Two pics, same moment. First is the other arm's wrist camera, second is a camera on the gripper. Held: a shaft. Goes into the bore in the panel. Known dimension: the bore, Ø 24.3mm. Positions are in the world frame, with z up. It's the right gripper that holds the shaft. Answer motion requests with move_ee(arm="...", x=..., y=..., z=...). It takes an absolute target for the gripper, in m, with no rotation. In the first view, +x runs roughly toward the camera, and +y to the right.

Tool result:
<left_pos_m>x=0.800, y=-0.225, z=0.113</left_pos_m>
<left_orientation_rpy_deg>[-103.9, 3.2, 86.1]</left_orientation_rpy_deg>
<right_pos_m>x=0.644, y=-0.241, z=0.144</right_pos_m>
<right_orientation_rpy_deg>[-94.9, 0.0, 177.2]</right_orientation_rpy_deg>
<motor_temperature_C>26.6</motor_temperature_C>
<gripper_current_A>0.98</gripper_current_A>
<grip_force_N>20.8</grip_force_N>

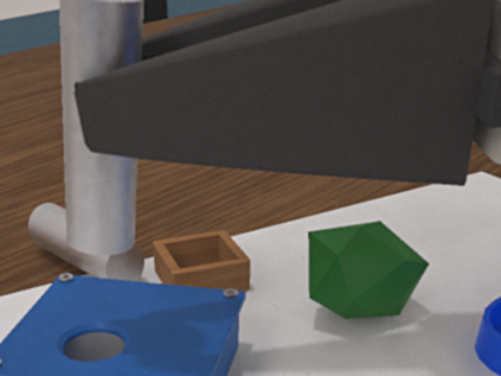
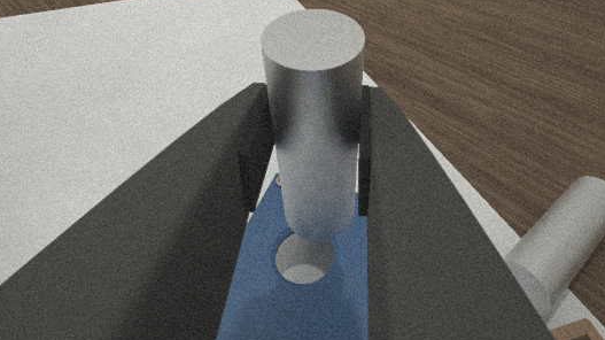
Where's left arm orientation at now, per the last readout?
[-103.9, 3.2, 86.1]
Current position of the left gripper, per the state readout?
x=0.800, y=-0.225, z=0.113
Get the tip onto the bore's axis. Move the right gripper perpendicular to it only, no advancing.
move_ee(arm="right", x=0.651, y=-0.248, z=0.144)
